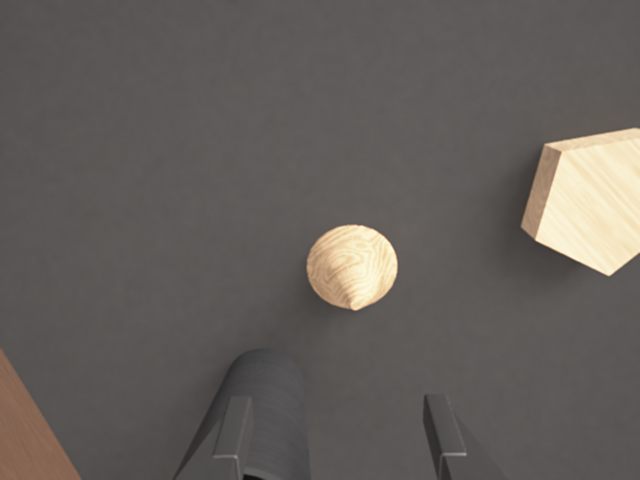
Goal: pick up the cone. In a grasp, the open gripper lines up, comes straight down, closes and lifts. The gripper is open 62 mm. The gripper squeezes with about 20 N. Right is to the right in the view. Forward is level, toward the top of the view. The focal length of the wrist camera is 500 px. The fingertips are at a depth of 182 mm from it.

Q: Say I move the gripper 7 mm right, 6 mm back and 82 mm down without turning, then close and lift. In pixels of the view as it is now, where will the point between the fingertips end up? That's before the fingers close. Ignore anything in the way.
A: (349, 313)

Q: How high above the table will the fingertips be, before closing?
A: 17 mm

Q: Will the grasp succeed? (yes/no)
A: no
